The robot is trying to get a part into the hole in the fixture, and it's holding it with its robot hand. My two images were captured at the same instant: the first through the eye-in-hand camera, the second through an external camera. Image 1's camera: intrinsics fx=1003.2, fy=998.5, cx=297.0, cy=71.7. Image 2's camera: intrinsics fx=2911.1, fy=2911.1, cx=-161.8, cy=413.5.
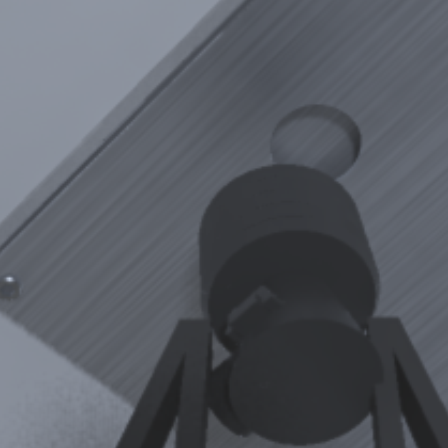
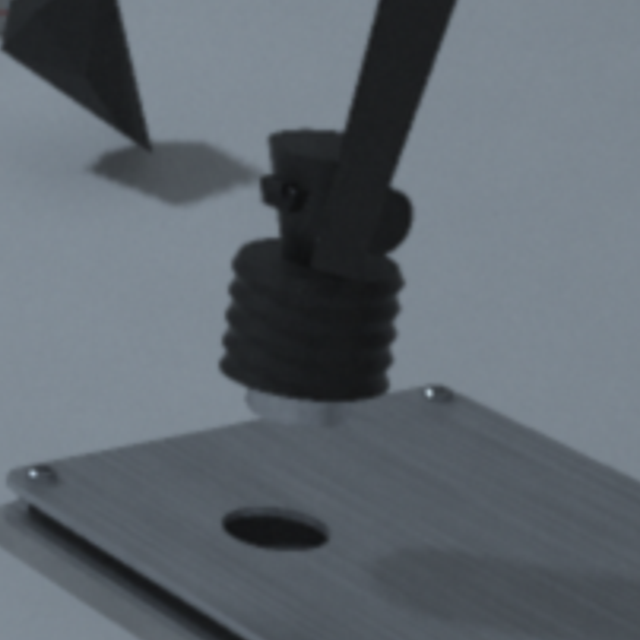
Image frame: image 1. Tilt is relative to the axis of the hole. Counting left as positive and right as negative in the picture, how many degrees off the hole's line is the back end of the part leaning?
-3°

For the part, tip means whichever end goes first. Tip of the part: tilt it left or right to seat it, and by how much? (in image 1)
Right by 3°

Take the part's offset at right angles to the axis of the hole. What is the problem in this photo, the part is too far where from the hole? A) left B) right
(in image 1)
A

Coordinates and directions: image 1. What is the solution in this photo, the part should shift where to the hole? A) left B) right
B

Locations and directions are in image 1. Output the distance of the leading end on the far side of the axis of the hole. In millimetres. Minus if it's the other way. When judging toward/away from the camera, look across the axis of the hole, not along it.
0.6
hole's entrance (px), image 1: (316, 146)
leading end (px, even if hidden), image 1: (277, 218)
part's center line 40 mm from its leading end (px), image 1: (304, 369)
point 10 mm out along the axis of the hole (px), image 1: (320, 170)
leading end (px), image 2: (299, 410)
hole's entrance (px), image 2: (276, 528)
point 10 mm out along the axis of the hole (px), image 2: (283, 472)
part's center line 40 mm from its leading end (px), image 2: (331, 163)
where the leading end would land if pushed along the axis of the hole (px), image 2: (281, 550)
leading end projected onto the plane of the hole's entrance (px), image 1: (272, 155)

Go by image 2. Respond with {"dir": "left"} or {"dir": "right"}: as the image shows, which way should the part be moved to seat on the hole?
{"dir": "left"}

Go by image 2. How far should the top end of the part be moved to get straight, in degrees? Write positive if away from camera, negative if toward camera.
-3°

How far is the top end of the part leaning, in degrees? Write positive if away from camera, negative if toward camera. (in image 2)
+3°
